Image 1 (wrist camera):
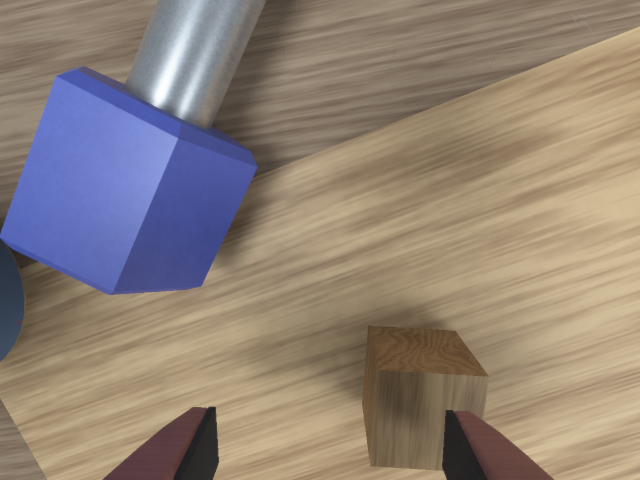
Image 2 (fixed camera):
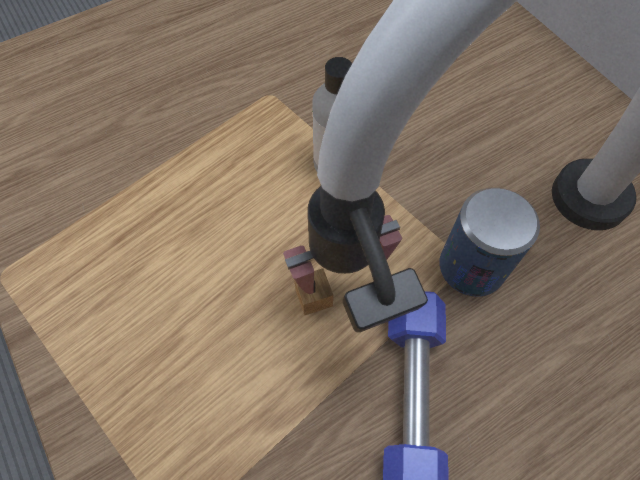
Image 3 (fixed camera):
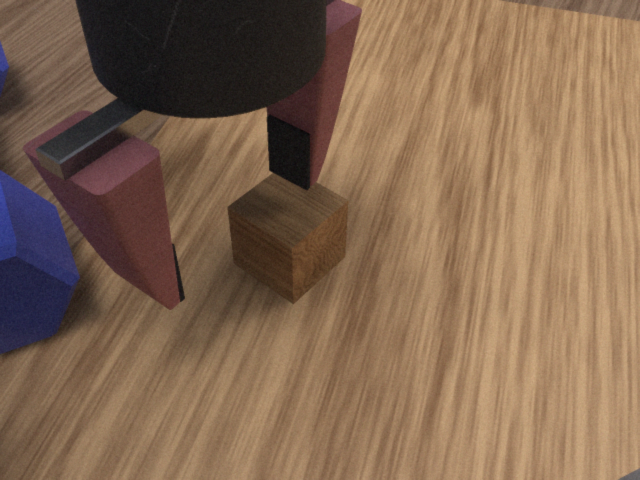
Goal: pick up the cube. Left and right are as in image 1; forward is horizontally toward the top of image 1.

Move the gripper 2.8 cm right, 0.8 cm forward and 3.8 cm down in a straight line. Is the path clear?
No
